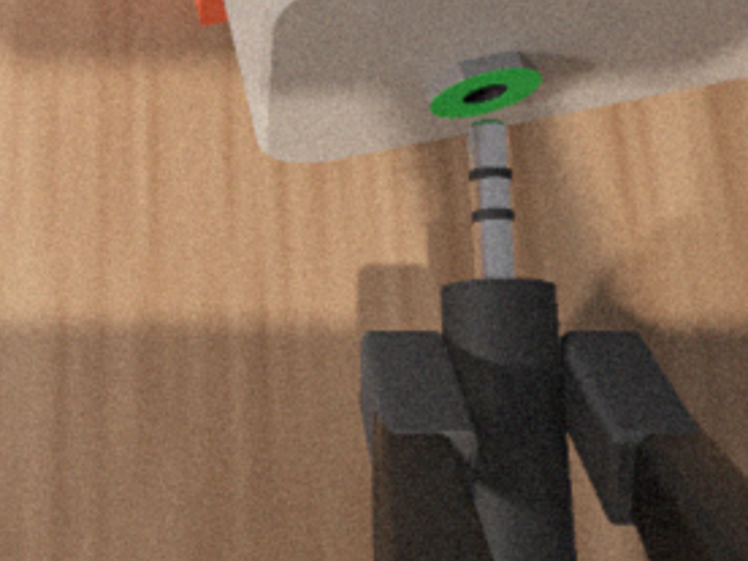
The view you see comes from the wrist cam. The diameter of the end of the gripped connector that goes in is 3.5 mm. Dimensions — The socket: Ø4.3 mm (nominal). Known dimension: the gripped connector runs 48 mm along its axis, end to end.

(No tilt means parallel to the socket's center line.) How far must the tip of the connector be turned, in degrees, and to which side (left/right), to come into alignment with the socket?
13 degrees, left

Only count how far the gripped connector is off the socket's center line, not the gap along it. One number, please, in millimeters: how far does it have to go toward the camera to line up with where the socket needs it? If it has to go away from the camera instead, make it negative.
-3.9 mm

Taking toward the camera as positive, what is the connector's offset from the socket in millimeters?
3.9 mm

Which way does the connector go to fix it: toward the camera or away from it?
Away from the camera, 3.9 mm.

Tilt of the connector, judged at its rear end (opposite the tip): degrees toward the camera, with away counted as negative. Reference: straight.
-3°
